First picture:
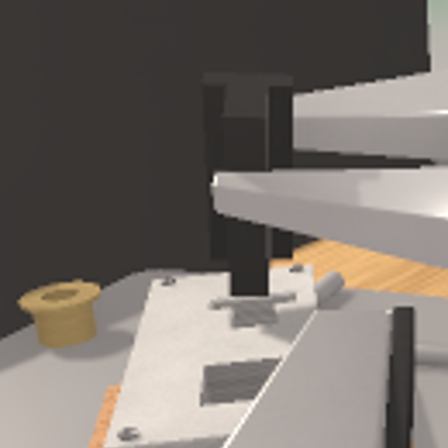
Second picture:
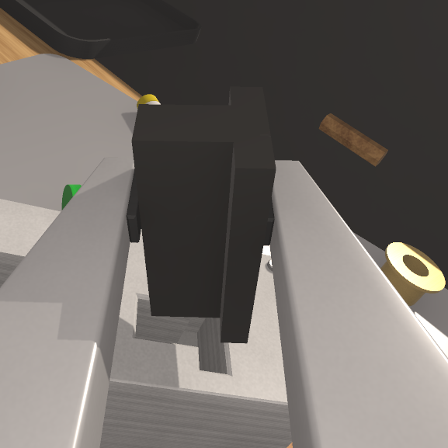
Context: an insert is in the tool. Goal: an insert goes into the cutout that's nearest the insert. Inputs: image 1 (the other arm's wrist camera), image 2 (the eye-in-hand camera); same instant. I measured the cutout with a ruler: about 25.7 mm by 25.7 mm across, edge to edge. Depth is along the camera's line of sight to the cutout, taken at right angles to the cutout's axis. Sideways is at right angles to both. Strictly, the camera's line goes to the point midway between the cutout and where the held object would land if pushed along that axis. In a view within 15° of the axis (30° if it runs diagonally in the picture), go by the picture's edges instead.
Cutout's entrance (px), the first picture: (253, 310)
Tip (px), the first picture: (250, 271)
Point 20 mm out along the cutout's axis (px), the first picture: (246, 247)
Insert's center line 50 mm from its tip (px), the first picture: (247, 124)
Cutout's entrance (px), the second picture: (181, 322)
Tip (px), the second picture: (198, 298)
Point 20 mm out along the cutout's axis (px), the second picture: (205, 277)
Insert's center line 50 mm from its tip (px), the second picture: (201, 158)
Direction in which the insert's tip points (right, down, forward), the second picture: [0.01, 0.75, 0.66]
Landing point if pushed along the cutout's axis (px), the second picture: (184, 324)
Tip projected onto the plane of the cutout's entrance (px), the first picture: (255, 309)

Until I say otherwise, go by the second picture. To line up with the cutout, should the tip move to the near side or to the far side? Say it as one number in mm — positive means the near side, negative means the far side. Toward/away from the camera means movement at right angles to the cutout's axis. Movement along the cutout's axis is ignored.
0

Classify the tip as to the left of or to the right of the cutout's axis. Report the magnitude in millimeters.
Right, 1 mm

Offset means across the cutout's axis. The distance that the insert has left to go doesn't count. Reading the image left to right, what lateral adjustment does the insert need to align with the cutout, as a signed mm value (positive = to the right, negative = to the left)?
-1 mm

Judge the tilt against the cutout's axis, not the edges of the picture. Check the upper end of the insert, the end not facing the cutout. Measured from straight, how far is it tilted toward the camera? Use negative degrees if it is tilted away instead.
13°

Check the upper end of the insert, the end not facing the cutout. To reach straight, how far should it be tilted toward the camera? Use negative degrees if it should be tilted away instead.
-13°

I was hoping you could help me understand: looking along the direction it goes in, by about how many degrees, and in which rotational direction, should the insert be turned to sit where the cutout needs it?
3° counterclockwise

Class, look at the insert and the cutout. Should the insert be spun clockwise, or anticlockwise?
anticlockwise

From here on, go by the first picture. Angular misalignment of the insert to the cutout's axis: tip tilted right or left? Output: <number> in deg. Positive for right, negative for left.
-5

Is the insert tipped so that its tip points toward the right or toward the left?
Its tip points toward the left.
